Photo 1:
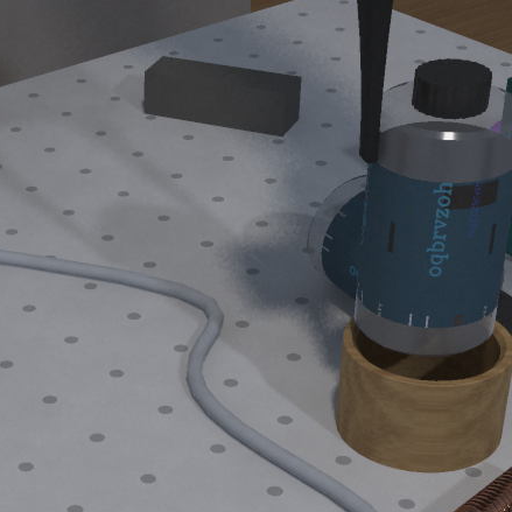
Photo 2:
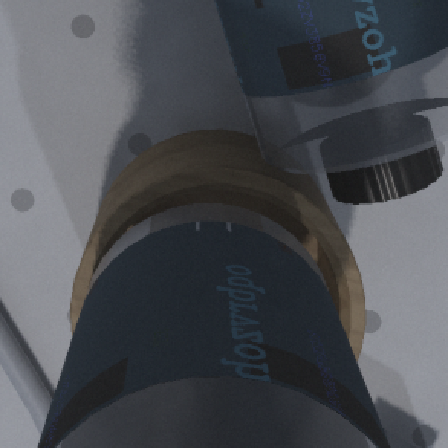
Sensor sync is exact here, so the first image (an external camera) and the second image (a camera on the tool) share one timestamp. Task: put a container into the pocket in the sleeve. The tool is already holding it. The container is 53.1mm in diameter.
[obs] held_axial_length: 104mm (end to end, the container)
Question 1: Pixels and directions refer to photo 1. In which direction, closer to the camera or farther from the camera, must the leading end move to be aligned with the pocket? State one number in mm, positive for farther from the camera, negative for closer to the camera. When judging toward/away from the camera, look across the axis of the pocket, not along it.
-0.5

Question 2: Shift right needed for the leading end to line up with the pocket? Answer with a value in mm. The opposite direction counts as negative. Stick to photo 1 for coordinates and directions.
+2.8

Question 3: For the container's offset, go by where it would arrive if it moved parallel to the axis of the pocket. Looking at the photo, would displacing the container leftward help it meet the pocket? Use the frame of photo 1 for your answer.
No
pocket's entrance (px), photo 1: (428, 340)
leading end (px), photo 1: (422, 323)
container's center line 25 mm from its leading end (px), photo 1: (429, 267)
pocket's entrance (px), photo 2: (218, 315)
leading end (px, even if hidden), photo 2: (207, 323)
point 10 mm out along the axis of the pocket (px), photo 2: (219, 336)
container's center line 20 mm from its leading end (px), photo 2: (209, 370)
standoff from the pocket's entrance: 7.3 mm
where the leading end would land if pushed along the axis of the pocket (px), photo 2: (207, 308)
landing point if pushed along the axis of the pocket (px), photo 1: (421, 339)
